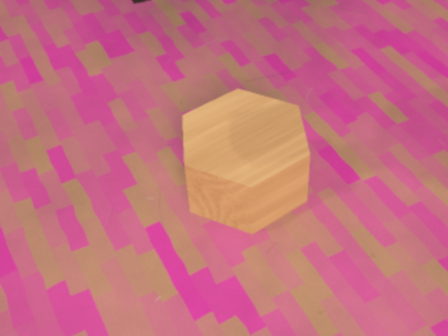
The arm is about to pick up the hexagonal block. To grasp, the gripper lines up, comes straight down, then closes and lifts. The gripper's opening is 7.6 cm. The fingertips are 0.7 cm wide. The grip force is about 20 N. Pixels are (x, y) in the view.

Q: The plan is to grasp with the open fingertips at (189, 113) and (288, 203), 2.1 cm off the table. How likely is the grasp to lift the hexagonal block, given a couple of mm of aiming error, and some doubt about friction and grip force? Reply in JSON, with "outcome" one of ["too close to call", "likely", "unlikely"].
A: {"outcome": "likely"}
